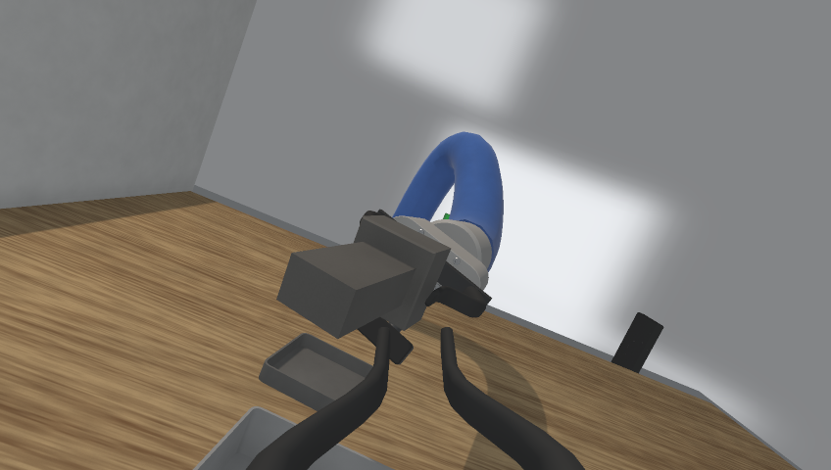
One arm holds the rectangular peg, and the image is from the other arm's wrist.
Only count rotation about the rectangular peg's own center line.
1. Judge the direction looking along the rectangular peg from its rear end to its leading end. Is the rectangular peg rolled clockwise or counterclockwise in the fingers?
clockwise
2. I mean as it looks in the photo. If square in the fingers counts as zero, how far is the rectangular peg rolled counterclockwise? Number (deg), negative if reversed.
13
